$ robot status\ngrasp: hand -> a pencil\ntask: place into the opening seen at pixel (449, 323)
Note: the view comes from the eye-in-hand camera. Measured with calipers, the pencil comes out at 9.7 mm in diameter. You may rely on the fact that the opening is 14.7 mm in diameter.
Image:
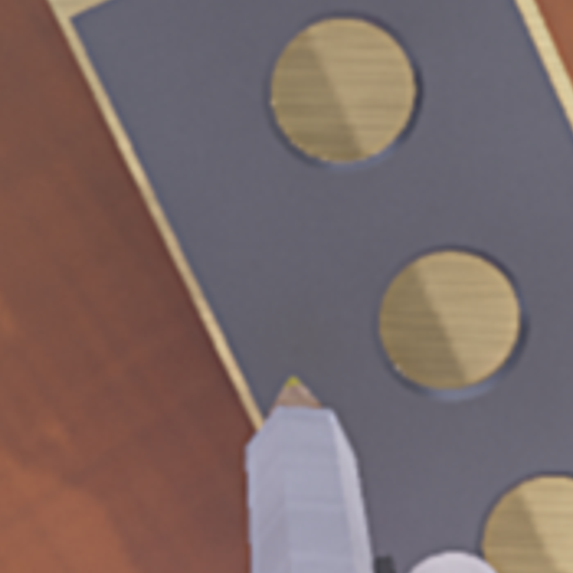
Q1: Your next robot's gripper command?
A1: Tilt the pencil's tail end 3 degrees left and 10 degrees up in the image, pivoting on its leading end. Shift the pencil 16.3 mm right and 3.9 mm up in the image. Then push it straight in.
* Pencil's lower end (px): [292, 382]
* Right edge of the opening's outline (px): [520, 323]
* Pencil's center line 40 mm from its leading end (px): [313, 567]
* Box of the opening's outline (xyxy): [379, 254, 520, 391]
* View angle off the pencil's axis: 22 degrees
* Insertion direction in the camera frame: [0.05, -0.18, 0.98]
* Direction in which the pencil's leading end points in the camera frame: [0.00, -0.35, 0.94]
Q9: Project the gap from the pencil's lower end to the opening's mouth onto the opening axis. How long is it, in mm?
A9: Can't tell exactly from nearly end-on: about 0 to 20 mm. A side view would settle it.
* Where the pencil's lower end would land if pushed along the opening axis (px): [293, 358]
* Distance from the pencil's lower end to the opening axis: 16.8 mm
